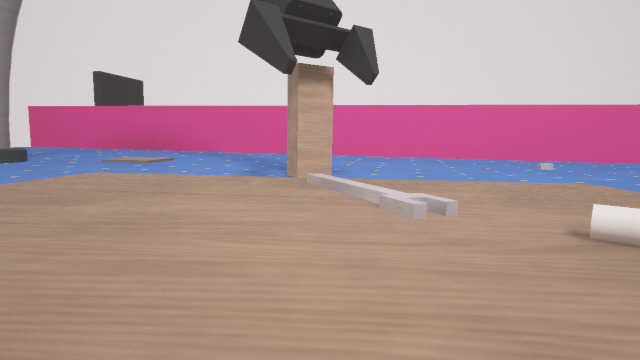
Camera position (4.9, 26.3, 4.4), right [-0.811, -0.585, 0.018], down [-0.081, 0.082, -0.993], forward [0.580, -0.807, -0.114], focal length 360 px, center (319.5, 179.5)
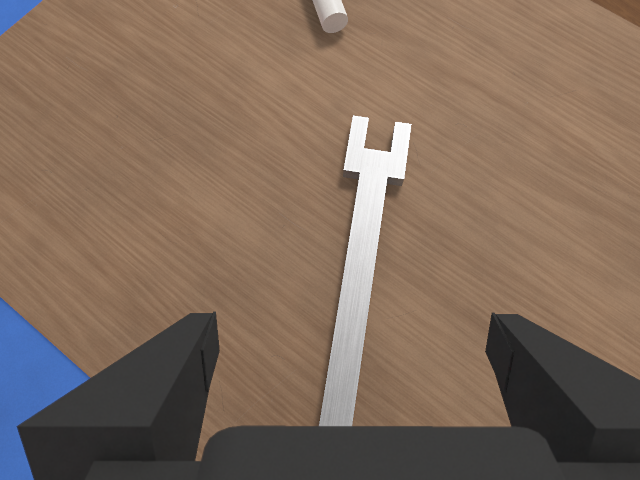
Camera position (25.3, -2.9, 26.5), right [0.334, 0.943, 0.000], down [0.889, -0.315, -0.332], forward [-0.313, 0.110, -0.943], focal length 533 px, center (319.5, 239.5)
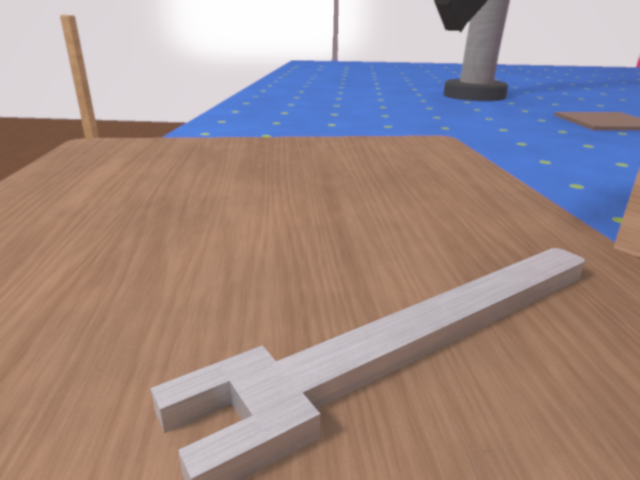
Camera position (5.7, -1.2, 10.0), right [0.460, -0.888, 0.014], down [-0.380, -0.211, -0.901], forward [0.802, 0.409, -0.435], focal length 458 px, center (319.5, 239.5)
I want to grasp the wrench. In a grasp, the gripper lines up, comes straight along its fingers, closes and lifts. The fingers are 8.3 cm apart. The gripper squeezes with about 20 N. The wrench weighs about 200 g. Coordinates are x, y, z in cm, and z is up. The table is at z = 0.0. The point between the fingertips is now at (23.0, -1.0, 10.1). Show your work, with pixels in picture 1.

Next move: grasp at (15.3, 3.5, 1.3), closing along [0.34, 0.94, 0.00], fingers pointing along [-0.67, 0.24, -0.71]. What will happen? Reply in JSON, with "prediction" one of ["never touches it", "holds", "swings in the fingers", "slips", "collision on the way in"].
Open fingertips: (342, 189) and (429, 182)
Their height above the table: 1.3 cm
Way in: clear.
The fingers overlap it by 0.1 cm from their tips.
Width at the pads: 1.4 cm
Once gripped, the pads press on it about 15° from head-on.
Weight: about 200 g
Center of mass: (362, 190)
The pads can hold that.
Answer: {"prediction": "holds"}
